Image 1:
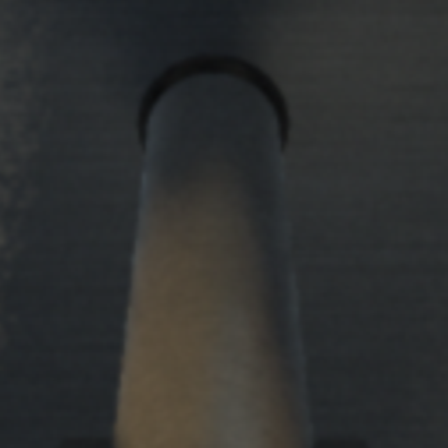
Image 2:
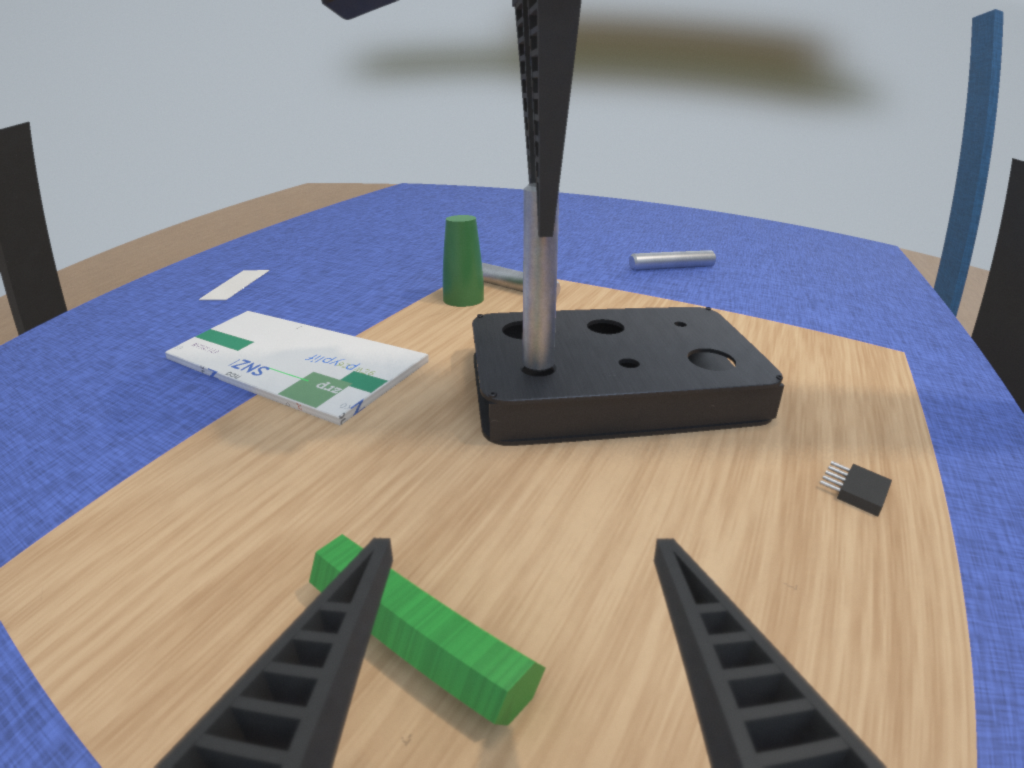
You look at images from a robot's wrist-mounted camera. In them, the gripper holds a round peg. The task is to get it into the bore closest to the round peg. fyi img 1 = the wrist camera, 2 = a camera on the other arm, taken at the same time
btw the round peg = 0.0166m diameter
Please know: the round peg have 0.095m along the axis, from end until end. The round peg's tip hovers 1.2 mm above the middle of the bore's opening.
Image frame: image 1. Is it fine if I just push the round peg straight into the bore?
Yes. It's lined up and straight, so slide it straight in.
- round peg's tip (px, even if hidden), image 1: (213,128)
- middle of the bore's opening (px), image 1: (213,124)
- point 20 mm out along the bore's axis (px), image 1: (213,190)
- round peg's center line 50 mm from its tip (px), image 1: (213,327)
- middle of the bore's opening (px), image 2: (538,367)
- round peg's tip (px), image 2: (538,365)
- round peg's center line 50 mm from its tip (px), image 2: (540,275)
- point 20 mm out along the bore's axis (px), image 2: (538,333)
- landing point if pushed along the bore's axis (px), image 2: (538,367)
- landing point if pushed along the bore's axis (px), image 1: (213,124)
